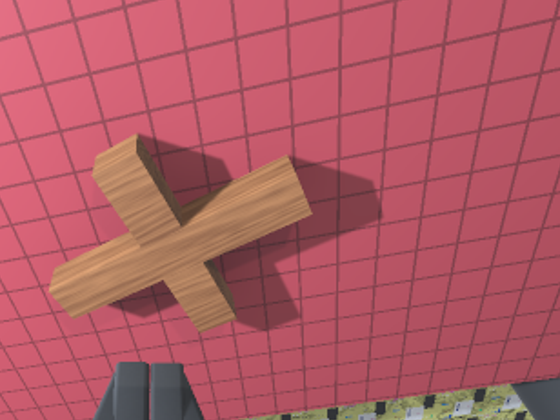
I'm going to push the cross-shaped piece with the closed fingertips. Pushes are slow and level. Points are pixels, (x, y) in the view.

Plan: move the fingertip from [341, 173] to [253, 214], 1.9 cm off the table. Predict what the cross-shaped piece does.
It slides along with almost no turn.
